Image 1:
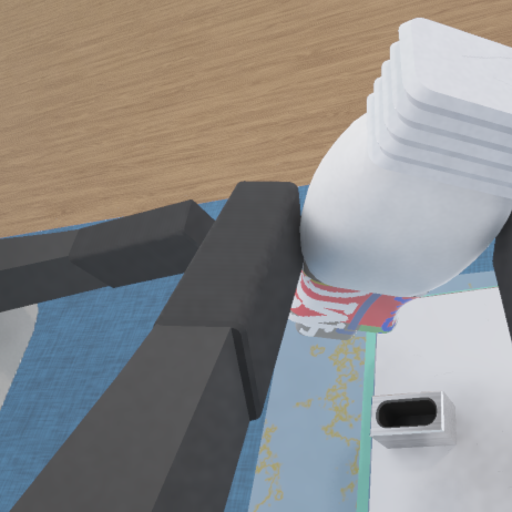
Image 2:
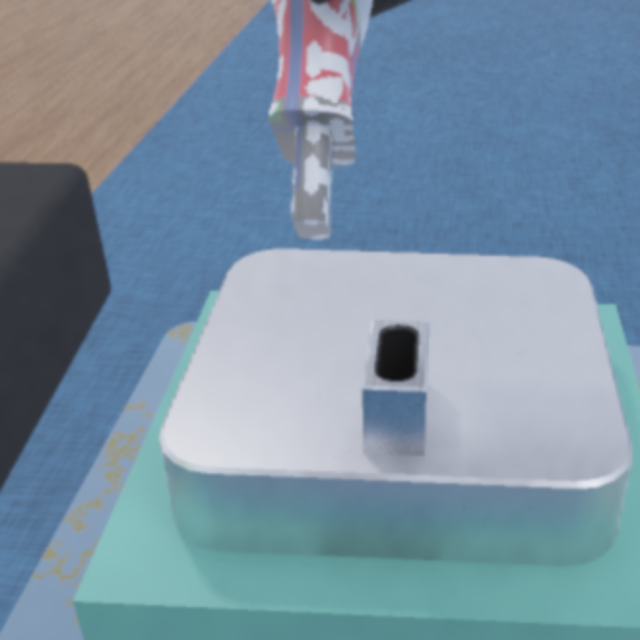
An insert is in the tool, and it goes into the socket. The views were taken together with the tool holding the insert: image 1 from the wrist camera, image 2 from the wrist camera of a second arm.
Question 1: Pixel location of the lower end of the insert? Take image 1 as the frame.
(324, 328)
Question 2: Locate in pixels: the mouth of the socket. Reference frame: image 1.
(405, 412)
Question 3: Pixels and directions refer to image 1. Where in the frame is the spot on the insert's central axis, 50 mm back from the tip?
(412, 198)
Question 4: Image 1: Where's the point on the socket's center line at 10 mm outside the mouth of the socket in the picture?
(392, 400)
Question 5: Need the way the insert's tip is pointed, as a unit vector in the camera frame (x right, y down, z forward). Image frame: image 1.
[-0.36, 0.52, 0.77]
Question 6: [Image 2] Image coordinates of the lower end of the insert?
(311, 229)
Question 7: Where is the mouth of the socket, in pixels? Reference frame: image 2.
(397, 351)
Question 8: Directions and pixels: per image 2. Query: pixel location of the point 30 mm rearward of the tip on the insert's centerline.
(319, 26)
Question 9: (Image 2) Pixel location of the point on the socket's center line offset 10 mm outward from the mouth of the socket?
(397, 300)
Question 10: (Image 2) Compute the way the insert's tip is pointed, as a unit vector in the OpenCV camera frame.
[-0.02, 0.99, -0.16]
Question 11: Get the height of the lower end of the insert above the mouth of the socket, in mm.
28 mm
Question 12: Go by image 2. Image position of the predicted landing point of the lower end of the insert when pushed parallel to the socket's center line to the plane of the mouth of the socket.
(319, 389)
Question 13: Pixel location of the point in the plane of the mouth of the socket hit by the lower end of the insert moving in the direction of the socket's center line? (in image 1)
(368, 372)
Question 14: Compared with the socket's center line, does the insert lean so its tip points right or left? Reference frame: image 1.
left
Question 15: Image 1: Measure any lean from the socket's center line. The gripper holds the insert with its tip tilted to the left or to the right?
The tip is tilted to the left.
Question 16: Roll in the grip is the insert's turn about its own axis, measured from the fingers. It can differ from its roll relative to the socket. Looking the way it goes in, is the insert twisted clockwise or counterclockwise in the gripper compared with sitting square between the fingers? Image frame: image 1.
It's twisted counterclockwise in the gripper.
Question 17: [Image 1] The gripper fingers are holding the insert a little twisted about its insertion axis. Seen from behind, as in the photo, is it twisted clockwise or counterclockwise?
Counterclockwise
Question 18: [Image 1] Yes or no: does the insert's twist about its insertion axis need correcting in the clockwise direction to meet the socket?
Yes
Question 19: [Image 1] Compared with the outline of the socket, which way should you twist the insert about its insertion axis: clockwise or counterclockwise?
Twist it clockwise.
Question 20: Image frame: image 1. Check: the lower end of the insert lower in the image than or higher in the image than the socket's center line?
higher
